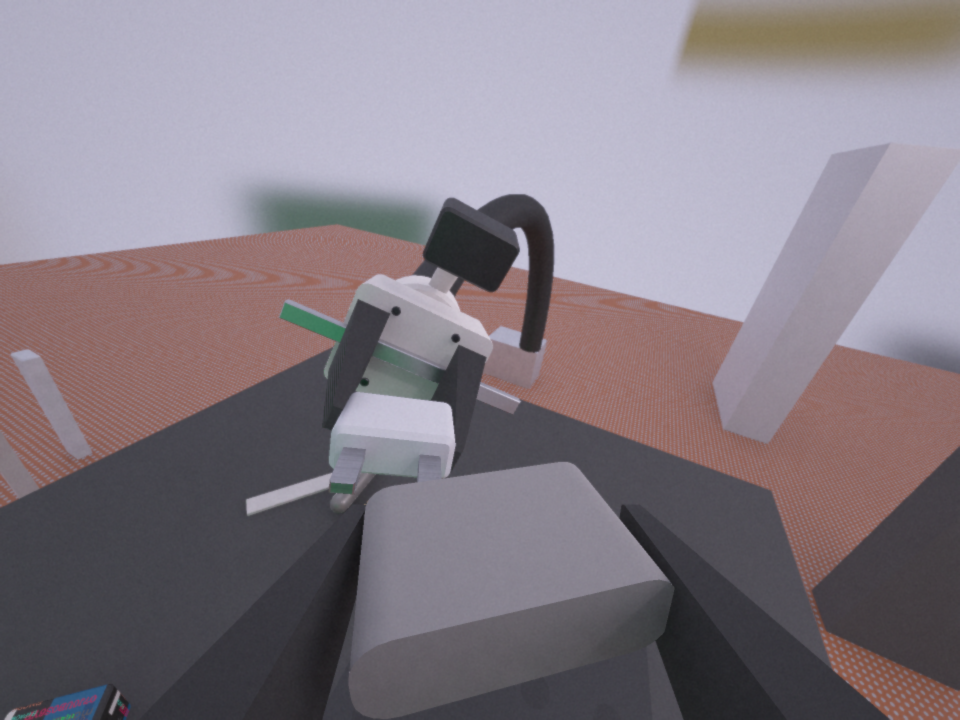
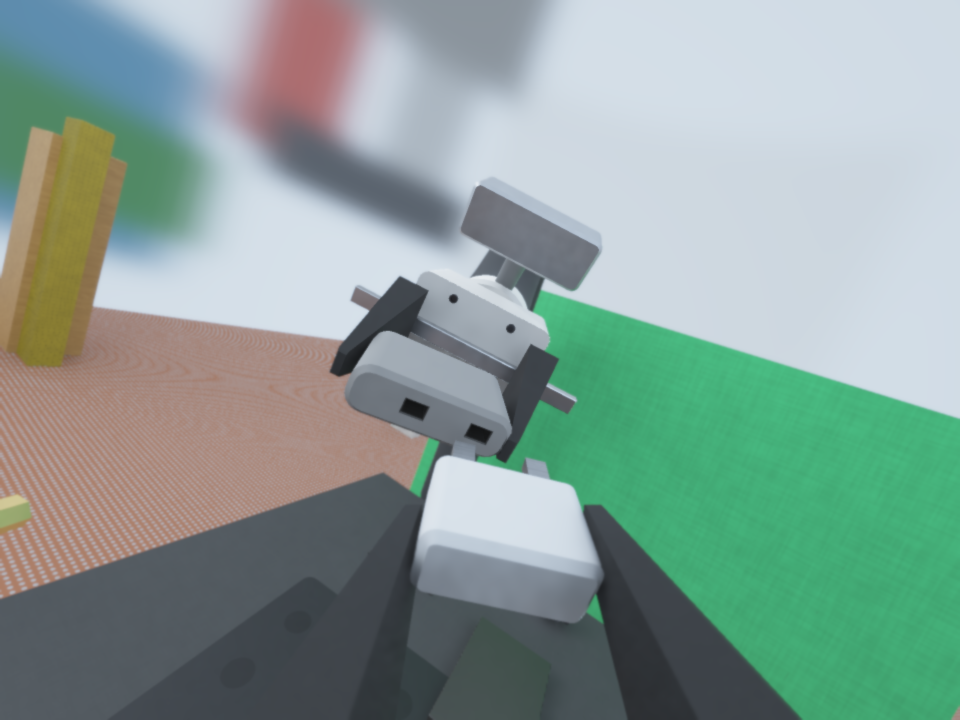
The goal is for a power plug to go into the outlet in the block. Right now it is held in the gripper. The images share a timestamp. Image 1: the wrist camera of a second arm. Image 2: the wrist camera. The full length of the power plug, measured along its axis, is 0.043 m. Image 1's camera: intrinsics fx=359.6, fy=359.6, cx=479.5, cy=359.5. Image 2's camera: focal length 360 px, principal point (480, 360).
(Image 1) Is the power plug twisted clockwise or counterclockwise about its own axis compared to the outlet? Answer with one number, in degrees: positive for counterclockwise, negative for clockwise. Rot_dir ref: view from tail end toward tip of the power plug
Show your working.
Across its tip, its midline runs from (328, 487) to (440, 496)
Matched to the outlet, that would run from (328, 496) to (441, 487)
So it's rolled about 11° counterclockwise
So: 11
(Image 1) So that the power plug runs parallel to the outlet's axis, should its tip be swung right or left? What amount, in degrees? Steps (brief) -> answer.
Tip at (386, 491)
30 mm back along its center line: (396, 432)
If it were straight, that would be at (387, 433)
The difference has a component of 9.4 px right
At about 3.08 px/mm, that's 9.4 / 3.08 = 3.1 mm
Its tail end leans asin(3.1 / 30) = 6° that way, so its tip points left
So: 6° right
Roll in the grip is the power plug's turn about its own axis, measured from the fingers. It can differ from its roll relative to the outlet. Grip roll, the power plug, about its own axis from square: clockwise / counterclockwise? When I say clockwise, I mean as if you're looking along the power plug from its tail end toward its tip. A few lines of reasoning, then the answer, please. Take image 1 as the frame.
Across its tip, its midline runs from (328, 487) to (440, 496)
Square in the fingers, that would run from (331, 474) to (436, 507)
So it's rolled about 16° clockwise
So: clockwise
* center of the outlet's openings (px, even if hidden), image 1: (457, 499)
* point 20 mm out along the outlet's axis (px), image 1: (446, 455)
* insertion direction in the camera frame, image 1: [0.23, 0.31, -0.92]
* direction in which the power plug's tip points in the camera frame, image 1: [0.12, 0.32, -0.94]
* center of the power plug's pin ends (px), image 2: (498, 455)
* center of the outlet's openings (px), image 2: (447, 422)
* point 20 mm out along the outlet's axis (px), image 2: (446, 462)
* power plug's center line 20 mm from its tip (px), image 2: (501, 501)
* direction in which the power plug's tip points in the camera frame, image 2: [0.01, -0.32, 0.95]
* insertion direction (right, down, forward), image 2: [-0.08, -0.36, 0.93]
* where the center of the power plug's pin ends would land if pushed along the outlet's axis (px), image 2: (495, 441)
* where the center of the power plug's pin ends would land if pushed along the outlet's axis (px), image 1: (385, 512)
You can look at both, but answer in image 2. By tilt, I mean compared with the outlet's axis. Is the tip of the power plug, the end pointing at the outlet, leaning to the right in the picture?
Yes
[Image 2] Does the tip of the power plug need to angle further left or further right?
Further left
